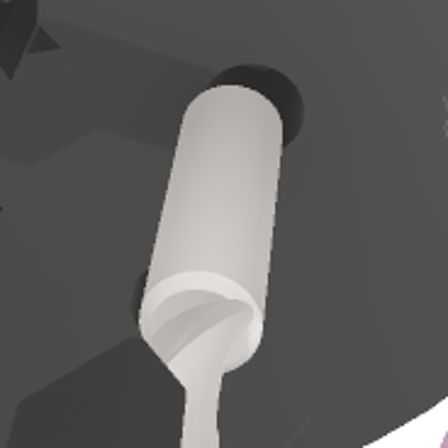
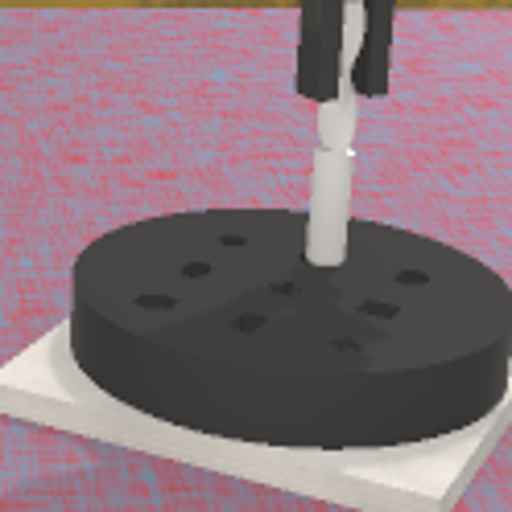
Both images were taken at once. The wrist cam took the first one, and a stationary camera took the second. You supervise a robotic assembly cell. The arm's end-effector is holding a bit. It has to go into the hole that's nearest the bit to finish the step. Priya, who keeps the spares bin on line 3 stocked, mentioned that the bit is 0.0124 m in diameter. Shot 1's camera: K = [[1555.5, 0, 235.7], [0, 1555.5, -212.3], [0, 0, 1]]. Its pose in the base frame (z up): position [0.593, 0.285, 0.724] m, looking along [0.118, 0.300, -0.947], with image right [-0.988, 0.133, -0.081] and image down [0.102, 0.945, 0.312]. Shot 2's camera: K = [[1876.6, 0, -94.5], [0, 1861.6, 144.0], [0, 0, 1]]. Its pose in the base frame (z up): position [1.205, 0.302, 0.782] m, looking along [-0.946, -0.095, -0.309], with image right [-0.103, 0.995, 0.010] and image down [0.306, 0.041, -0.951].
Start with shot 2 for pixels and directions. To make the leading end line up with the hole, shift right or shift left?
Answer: left
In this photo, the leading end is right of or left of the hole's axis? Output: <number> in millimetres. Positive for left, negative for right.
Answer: -2.0
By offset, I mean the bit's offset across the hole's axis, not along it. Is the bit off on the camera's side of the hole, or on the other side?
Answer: the camera's side
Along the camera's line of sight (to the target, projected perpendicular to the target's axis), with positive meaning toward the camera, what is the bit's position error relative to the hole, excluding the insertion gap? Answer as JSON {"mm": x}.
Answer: {"mm": 2.4}
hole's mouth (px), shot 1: x=252, y=110
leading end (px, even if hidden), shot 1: x=233, y=125
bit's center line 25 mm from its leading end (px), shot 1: x=213, y=245
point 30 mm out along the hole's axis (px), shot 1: x=232, y=256
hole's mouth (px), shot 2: x=318, y=258
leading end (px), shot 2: x=324, y=261
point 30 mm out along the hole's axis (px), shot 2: x=325, y=173
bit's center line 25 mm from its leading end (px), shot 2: x=330, y=189
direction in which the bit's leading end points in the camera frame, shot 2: [-0.01, 0.95, 0.31]
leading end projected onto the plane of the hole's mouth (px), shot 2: x=324, y=261
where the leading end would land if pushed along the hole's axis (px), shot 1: x=233, y=124
